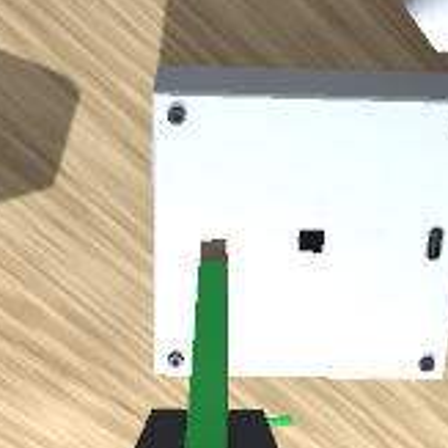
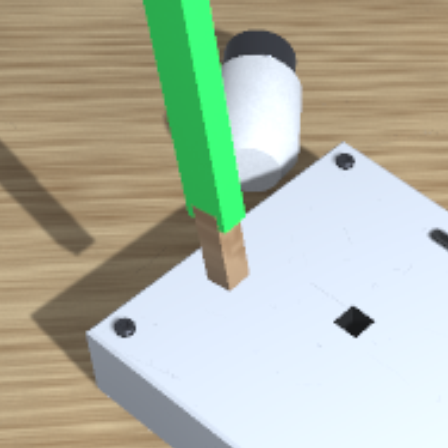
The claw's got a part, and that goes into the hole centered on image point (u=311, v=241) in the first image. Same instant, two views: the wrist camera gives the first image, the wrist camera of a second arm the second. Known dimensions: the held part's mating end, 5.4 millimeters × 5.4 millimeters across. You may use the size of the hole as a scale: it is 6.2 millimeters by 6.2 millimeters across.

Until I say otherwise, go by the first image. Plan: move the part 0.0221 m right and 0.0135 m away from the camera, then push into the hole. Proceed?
No. Swing the part's tail end 6° away from the camera, pivoting on its leading end. Roll it 4° clockwise, as seen from its tail end. Then make that move, and guide it straight in.
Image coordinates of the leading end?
[214, 251]
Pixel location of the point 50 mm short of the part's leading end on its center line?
[210, 372]
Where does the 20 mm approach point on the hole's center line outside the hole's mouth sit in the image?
[319, 284]
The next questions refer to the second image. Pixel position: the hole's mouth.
[354, 321]
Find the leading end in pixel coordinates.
[228, 277]
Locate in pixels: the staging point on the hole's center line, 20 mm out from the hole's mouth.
[357, 255]
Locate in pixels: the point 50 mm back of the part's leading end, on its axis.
[184, 46]
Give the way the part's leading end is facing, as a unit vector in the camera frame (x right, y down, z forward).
[-0.01, 0.63, 0.78]
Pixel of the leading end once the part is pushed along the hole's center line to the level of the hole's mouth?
[234, 359]
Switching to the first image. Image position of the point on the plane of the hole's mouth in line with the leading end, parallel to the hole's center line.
[215, 199]
